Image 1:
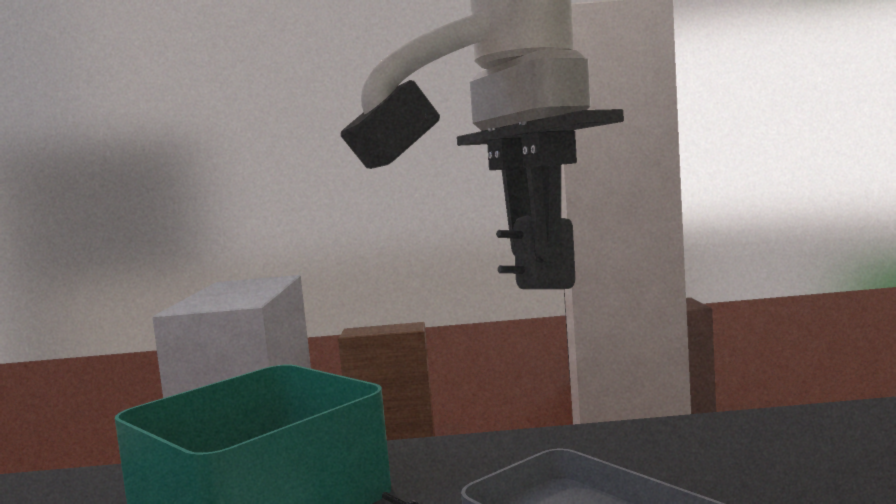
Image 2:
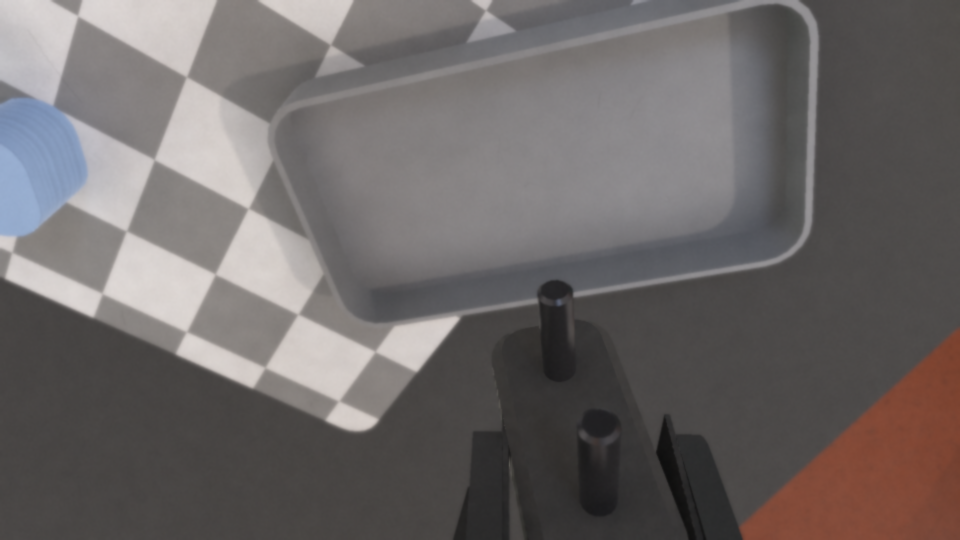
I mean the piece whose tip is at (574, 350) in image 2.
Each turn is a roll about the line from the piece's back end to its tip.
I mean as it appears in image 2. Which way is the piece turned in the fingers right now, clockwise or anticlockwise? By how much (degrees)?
Anticlockwise, 10 deg

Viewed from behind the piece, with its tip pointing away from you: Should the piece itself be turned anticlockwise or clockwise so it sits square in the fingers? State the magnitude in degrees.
Anticlockwise, 10 deg

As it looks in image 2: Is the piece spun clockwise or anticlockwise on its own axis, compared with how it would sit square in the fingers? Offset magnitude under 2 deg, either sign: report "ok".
Anticlockwise
